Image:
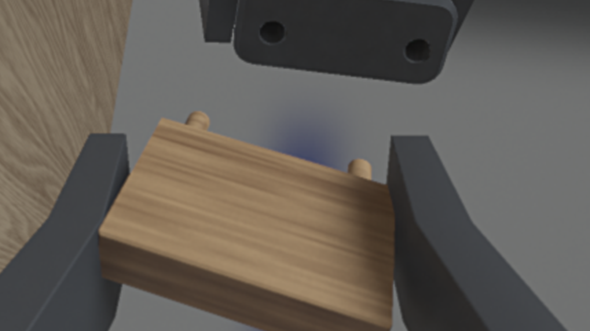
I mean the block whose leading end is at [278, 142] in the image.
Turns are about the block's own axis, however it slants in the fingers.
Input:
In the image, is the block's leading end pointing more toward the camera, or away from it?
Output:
away

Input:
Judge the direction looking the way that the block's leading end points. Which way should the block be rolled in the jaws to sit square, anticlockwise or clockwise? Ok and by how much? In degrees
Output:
11.8 degrees anticlockwise
